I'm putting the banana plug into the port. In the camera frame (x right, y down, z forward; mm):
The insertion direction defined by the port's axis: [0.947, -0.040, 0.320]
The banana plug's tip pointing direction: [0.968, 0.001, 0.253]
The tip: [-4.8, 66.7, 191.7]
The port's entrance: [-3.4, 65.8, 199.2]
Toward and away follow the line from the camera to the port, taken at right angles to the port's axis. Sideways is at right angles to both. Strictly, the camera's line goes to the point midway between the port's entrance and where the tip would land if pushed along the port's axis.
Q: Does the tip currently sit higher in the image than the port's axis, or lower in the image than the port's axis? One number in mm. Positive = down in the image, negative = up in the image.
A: 3.0

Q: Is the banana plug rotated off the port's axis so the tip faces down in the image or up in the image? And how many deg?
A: down, 4°

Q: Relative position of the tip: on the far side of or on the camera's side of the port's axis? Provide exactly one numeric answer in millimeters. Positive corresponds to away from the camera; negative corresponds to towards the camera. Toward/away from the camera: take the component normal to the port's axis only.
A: -5.9

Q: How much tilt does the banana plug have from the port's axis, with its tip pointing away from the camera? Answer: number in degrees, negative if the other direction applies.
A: -3
